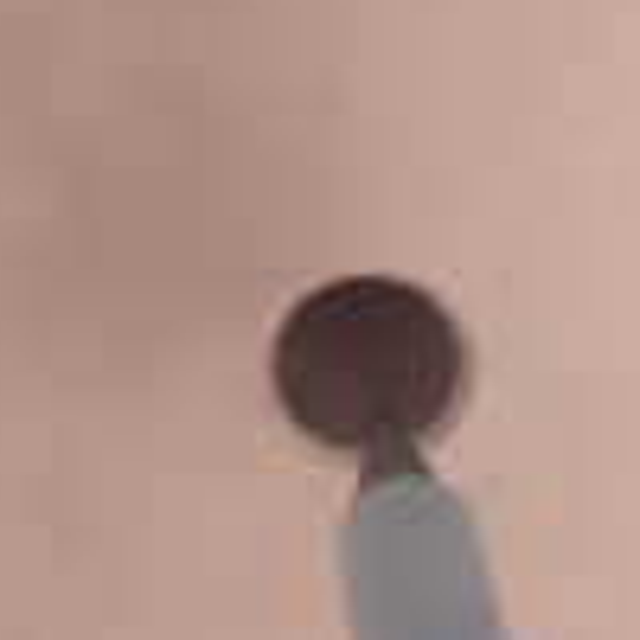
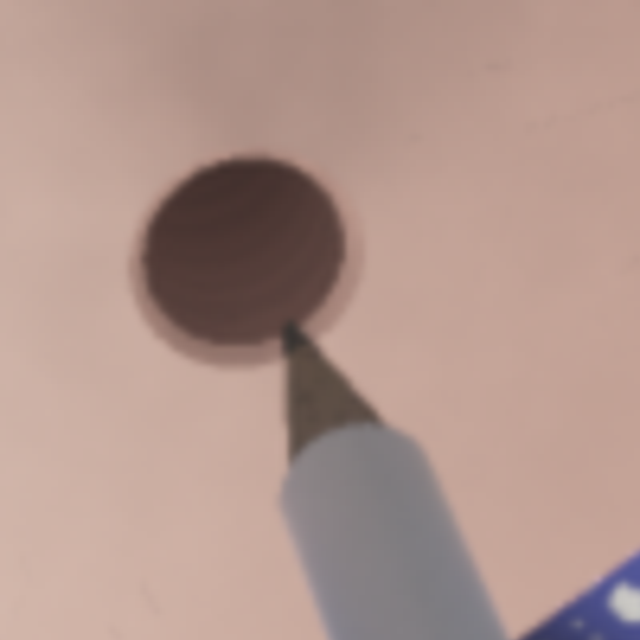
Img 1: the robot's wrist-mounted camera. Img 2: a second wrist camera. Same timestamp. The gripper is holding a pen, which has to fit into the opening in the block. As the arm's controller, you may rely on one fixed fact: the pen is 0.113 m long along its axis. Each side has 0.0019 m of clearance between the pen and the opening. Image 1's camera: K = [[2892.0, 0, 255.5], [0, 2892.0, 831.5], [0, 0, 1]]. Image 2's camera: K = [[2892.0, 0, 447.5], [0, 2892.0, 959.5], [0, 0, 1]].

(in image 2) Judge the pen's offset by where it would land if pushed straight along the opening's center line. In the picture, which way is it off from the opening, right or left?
right

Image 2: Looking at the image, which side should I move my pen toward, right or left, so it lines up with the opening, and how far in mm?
Left, 0.7 mm

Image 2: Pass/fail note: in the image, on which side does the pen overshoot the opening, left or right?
Right

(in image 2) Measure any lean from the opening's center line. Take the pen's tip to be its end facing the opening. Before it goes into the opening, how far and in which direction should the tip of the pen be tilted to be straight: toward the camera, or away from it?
3° away from the camera
